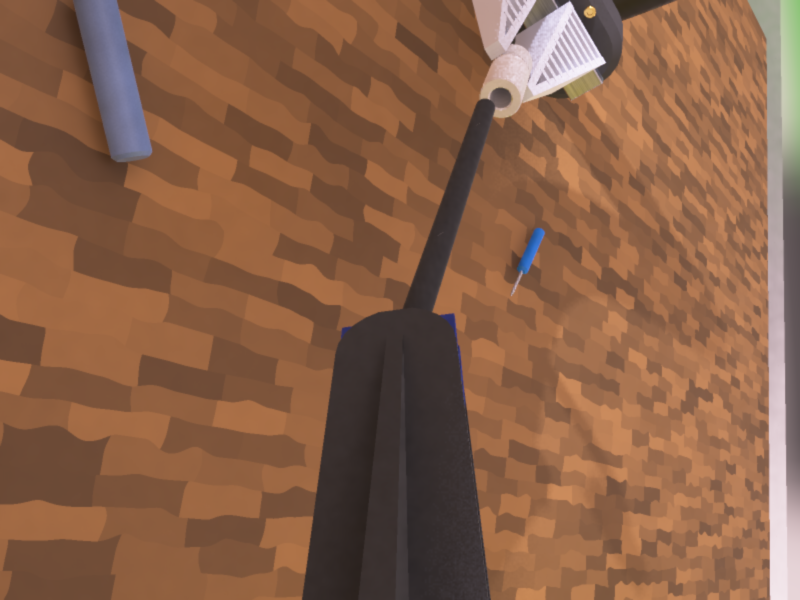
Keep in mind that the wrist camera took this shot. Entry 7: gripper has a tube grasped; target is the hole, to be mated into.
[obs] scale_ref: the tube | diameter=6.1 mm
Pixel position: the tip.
[485, 107]
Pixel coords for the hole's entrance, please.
[500, 98]
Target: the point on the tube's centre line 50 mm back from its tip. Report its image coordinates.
[456, 193]
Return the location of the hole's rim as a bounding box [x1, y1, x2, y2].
[489, 88, 511, 108]
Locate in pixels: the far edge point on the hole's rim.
[496, 108]
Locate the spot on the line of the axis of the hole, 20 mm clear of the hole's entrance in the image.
[490, 125]
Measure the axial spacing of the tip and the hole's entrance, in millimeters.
21.9 mm
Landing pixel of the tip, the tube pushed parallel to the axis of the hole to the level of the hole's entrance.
[496, 79]
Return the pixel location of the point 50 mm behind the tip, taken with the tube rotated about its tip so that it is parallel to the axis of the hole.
[453, 191]
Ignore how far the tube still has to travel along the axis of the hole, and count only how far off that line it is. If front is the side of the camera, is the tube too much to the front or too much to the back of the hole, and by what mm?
Too much to the front, 5.7 mm.
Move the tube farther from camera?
Yes
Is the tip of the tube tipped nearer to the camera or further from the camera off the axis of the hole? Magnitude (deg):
0 degrees
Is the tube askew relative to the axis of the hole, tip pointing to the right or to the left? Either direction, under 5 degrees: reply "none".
none
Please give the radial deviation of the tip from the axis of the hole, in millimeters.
6.7 mm
